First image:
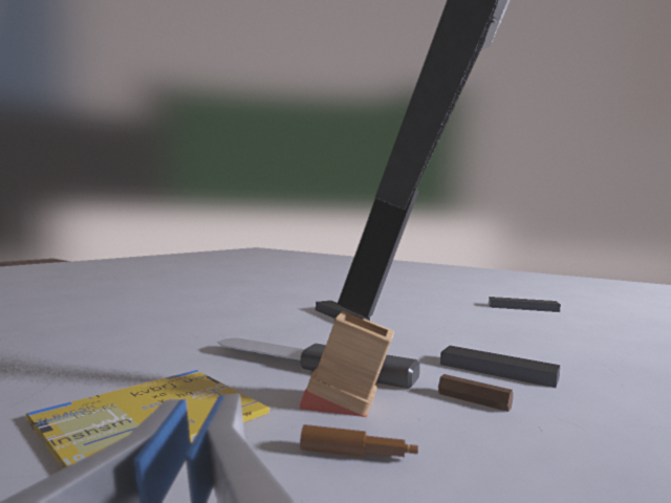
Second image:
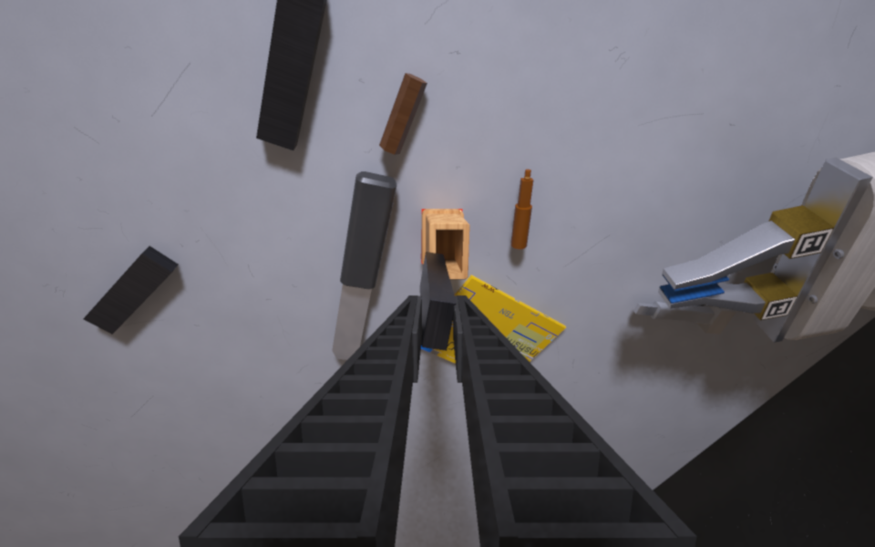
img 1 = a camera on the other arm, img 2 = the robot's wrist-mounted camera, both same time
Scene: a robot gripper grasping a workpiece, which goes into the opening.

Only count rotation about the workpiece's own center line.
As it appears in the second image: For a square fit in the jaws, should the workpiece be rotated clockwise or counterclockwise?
counterclockwise
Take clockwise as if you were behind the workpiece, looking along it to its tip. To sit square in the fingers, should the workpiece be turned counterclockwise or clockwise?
counterclockwise
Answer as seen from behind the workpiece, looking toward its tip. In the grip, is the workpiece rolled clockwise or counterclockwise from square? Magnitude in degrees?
clockwise, 10°
